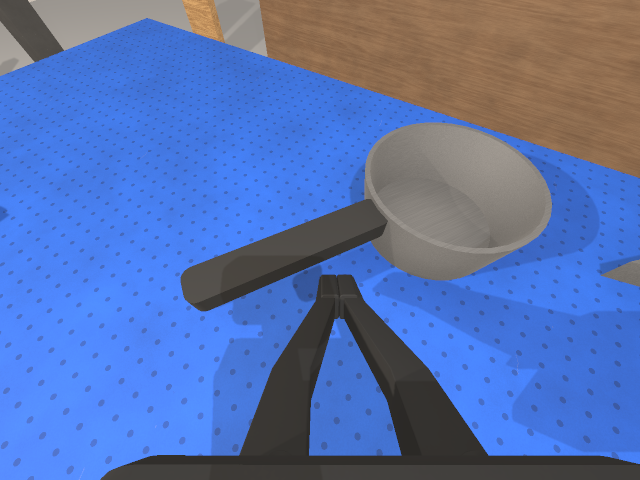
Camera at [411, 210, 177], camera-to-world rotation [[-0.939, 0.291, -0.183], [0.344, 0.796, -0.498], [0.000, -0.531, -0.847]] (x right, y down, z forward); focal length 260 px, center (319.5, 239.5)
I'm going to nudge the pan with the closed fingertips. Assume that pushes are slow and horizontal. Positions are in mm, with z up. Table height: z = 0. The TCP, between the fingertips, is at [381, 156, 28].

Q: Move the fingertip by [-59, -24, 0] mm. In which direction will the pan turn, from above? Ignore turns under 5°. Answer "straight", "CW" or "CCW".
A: straight

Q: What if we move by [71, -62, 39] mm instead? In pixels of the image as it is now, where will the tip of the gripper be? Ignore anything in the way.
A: [178, 200]
